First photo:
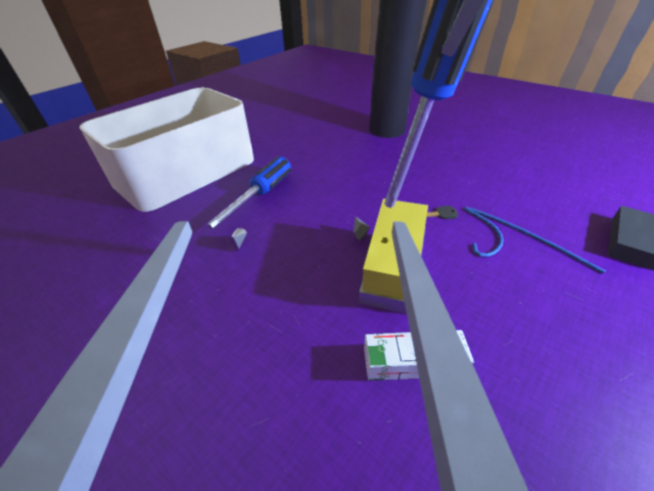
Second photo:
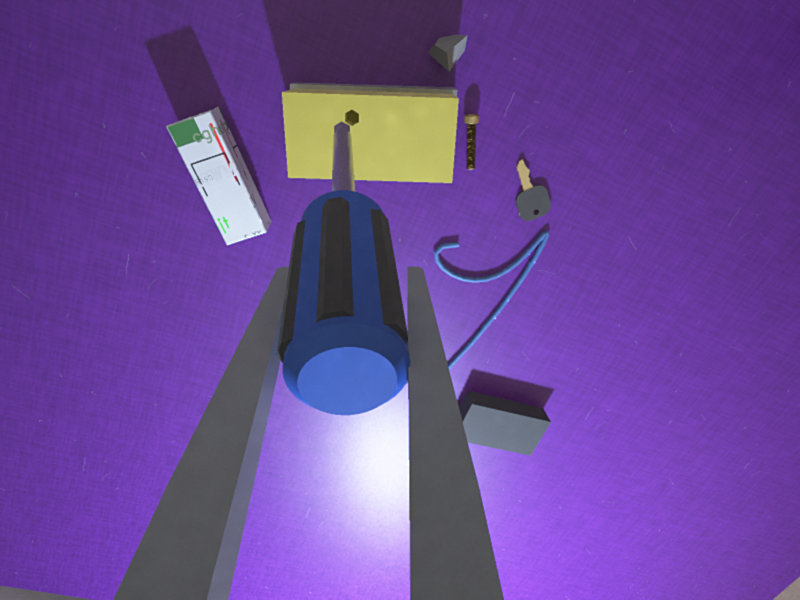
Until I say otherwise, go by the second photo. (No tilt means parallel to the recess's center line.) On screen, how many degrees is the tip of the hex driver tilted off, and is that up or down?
11°, up
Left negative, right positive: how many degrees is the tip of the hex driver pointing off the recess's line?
-6°
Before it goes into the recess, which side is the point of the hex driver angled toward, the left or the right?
It's angled toward the left.
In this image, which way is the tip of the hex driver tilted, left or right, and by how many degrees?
Left, 6 degrees
